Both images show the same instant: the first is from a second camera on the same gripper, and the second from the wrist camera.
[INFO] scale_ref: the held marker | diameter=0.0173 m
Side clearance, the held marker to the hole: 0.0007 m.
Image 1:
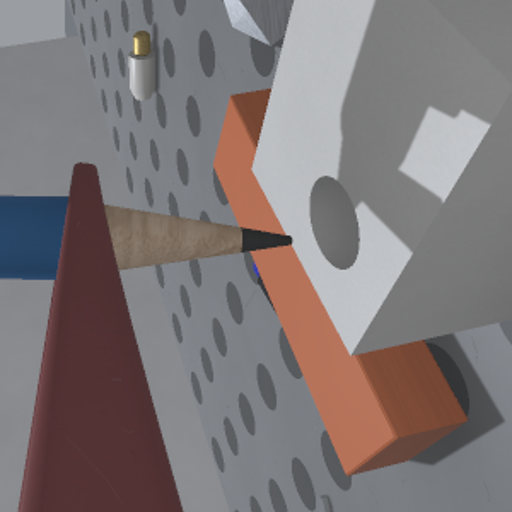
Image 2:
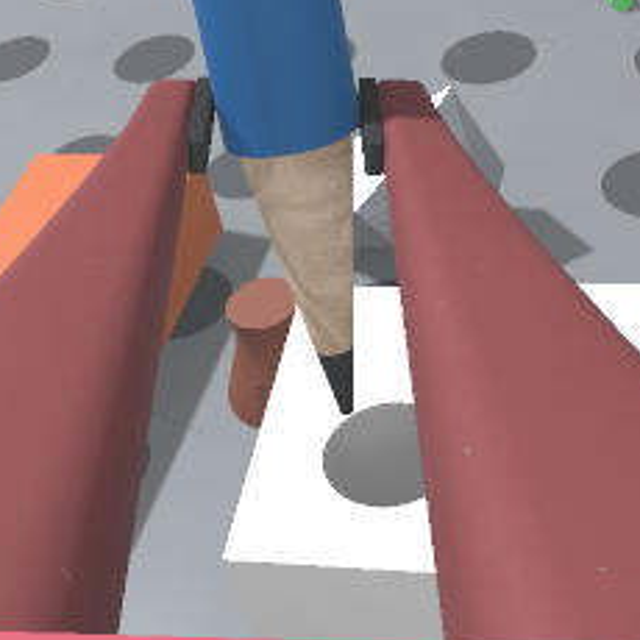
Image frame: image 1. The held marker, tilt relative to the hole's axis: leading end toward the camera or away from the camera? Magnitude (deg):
Toward, 11.2 degrees
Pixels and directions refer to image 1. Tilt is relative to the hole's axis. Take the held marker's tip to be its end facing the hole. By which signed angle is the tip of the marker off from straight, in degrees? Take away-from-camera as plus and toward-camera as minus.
-11.2°
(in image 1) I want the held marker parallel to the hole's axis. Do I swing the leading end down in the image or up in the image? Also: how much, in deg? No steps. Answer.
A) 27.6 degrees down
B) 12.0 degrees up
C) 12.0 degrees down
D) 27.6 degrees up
B
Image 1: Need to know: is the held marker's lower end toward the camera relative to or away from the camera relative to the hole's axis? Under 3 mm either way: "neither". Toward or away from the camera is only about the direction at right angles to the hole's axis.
Away
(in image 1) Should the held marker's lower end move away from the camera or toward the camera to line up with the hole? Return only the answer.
Toward
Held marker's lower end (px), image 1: [291, 240]
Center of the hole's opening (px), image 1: [332, 222]
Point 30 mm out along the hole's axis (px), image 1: [185, 251]
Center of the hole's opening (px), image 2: [389, 453]
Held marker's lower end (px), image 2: [347, 411]
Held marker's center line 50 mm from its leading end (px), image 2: [277, 56]
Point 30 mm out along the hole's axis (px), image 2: [349, 291]
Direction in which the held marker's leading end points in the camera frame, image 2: [0.21, 0.90, 0.38]
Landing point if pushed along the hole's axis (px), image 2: [356, 446]
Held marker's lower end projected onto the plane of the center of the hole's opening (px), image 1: [324, 234]
